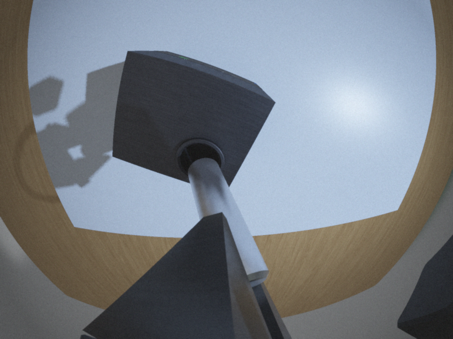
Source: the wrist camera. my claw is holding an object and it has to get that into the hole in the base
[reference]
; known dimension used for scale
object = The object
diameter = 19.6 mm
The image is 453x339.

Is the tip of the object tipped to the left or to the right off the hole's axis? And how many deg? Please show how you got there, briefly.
Tip at (202, 169)
30 mm back along its center line: (215, 205)
If it were straight, that would be at (196, 204)
The difference has a component of 19.3 px to the right
At about 2.01 px/mm, that's 19.3 / 2.01 = 9.6 mm
Its back end leans asin(9.6 / 30) = 19° that way, so its tip points to the left
So: 19° left
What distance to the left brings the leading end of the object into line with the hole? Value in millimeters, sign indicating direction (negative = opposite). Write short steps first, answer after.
Tip at (202, 169), hole at (199, 162)
Gap along the axis ≈ 2.6 mm
Pushed straight in, it lands at (203, 166)
Its miss has a component of 4.9 px to the right
Scale that way ≈ 1.59 px/mm
Offset = 4.9 / 1.59 = 3.1 mm
So: +3.1
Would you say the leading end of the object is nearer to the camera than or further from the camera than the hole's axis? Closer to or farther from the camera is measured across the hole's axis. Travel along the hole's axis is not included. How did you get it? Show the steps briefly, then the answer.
Tip at (202, 169), hole at (199, 162)
Gap along the axis ≈ 2.6 mm
Pushed straight in, it lands at (203, 166)
Its miss has a component of 3.4 px further from the camera
Scale that way ≈ 1.32 px/mm
Offset = 3.4 / 1.32 = 2.6 mm
So: Further
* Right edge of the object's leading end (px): (214, 169)
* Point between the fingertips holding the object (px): (227, 233)
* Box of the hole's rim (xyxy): [179, 144, 219, 178]
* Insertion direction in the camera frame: [0.00, -0.57, 0.82]
